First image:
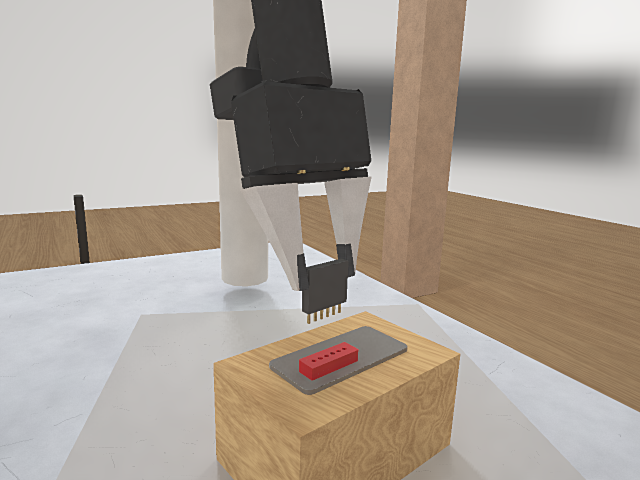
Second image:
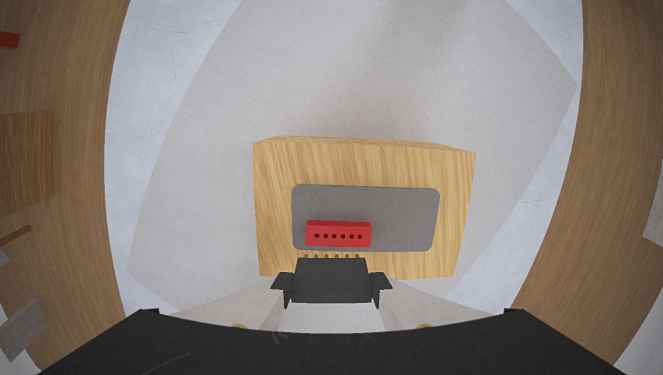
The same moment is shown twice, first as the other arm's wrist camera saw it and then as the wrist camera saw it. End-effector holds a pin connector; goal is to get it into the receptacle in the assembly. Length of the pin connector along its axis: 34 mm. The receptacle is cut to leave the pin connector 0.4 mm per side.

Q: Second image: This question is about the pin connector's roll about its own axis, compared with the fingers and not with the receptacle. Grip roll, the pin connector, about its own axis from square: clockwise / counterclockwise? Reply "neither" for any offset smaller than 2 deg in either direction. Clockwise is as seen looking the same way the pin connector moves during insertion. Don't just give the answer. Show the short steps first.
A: Across its leading end, its midline runs from (304,255) to (358,255)
Square in the fingers, that would run from (304,255) to (358,255)
So it's rolled about 0°
Final answer: neither

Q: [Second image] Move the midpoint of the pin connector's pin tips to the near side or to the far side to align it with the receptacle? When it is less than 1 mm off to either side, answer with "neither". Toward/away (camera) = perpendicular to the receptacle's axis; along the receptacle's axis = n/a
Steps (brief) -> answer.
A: The second image: leading end at (331,255), receptacle at (338,236)
The first image: leading end at (324,317), receptacle at (329,354)
Let g be the gap along the axis, d the offset away from the second image's camera, and s the offset to the right in the second image
s ≈ -4.1 mm
In the second image it looks 9.3 mm out along the axis: 0.42 g + 0.91 d + 0.03 s = 9.3
In the first image it looks 21.6 mm out along the axis: 0.88 g - 0.33 d + 0.34 s = 21.6
Solving: g = 25.6 mm, d = -1.5 mm
Final answer: far side
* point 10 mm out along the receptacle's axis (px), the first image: (330,339)
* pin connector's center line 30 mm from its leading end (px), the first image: (326,270)
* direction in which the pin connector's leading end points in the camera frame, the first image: [-0.03, 0.97, 0.25]
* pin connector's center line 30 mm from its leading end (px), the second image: (331,291)
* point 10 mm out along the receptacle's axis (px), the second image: (339,244)
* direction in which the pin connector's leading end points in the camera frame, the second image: [0.00, -0.25, 0.97]
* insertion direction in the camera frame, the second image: [0.00, -0.25, 0.97]
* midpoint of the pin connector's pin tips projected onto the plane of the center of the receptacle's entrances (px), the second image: (331,234)
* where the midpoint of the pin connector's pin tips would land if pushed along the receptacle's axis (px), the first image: (323,355)
